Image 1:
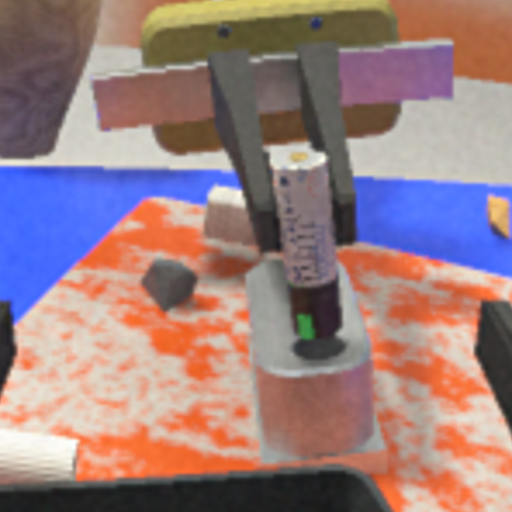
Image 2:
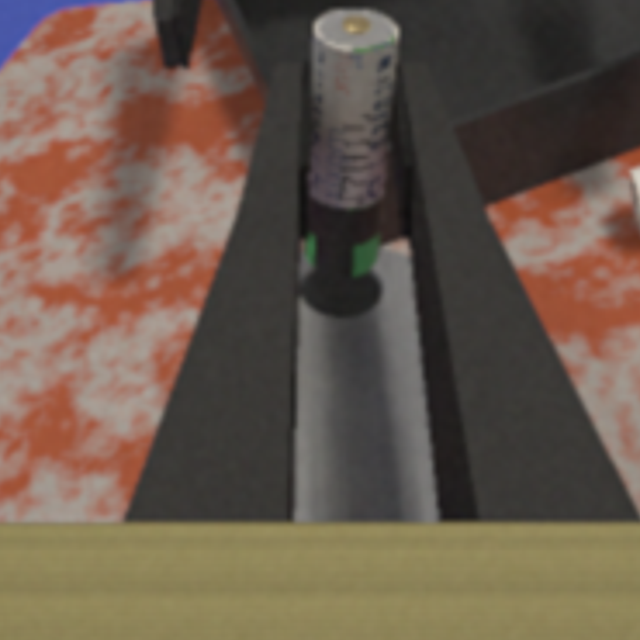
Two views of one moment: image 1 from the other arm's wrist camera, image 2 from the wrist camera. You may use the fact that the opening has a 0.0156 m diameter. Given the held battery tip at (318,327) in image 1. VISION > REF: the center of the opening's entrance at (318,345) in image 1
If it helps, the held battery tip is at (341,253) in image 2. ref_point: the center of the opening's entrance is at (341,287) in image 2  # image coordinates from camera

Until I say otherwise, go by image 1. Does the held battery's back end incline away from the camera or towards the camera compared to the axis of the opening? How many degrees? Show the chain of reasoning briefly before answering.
If it were straight, the held battery would be seen about 61° from end-on
It's seen about 61° from end-on
Its back end leans 61 - 61 = 0°
=> 0°
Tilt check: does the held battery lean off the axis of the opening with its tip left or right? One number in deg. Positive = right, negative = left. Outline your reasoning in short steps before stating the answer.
Tip at (318,327)
50 mm back along its center line: (298,158)
If it were straight, that would be at (306,158)
The difference has a component of 7.6 px left
At about 3.88 px/mm, that's 7.6 / 3.88 = 2.0 mm
Its back end leans asin(2.0 / 50) = 2° that way, so its tip points right
=> 2
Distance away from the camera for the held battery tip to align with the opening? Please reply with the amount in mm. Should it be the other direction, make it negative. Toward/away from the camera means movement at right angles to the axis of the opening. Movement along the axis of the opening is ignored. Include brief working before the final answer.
Image 1: tip at (318,327), opening at (318,345)
Image 2: tip at (341,253), opening at (341,287)
Let g be the gap along the axis, d the offset away from image 1's camera, and s the offset to the right in image 1
s ≈ 0.2 mm
In image 1 it looks 4.9 mm out along the axis: 0.86 g + 0.5 d = 4.9
In image 2 it looks 6.5 mm out along the axis: 0.74 g - 0.67 d + 0.03 s = 6.5
Solving: g = 6.9 mm, d = -2.1 mm
=> 2.1
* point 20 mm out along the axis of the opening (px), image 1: (314,282)
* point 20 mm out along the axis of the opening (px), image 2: (342,206)
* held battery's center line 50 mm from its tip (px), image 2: (356,28)
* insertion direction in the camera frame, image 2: [0.00, 0.84, 0.53]
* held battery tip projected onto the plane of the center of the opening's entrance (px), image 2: (340,280)
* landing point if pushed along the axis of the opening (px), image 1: (319,348)
